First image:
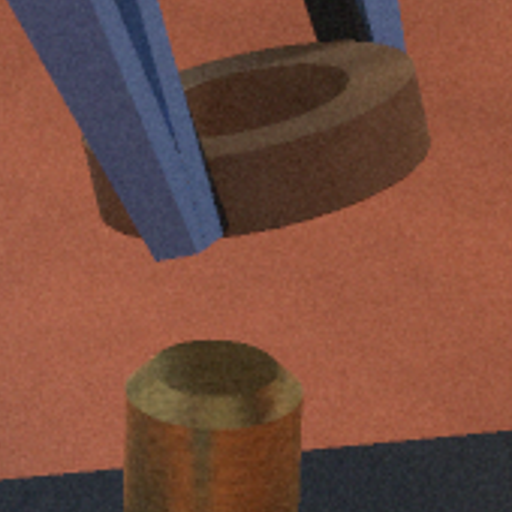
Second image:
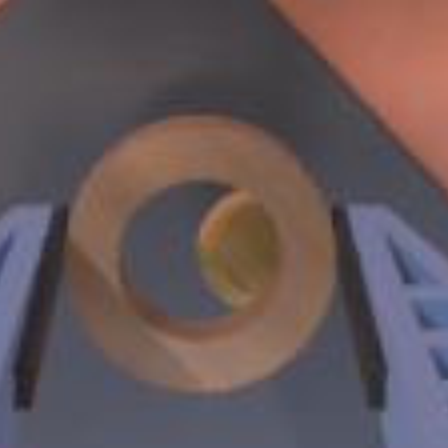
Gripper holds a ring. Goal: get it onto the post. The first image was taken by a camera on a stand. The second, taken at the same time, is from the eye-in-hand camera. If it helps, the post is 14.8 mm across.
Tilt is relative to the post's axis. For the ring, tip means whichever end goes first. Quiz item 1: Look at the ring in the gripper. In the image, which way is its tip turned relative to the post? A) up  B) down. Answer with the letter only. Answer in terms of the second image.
A
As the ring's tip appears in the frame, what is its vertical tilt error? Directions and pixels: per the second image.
Tip tilted up
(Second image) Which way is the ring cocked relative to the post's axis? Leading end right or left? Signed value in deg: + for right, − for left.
-1
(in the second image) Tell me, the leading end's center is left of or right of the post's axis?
left
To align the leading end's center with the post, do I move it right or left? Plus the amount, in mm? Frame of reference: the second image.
7.2 mm right
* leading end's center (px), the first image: [265, 178]
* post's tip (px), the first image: [214, 367]
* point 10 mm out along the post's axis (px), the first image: [217, 258]
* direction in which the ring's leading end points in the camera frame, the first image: [0.22, 0.93, 0.28]
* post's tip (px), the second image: [260, 249]
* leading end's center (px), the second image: [199, 243]
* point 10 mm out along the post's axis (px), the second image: [264, 249]
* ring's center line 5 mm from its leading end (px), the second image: [200, 255]
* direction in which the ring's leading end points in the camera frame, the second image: [-0.02, -0.14, 0.99]
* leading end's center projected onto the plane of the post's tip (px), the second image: [199, 243]
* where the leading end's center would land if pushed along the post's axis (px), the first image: [260, 337]
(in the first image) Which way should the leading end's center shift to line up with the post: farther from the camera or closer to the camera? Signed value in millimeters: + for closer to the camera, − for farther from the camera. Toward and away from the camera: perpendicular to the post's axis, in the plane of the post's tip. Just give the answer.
+6.2
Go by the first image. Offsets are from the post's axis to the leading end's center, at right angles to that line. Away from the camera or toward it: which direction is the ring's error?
Away from the camera.
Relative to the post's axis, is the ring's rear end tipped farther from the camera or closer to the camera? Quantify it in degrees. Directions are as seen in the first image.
6 degrees farther
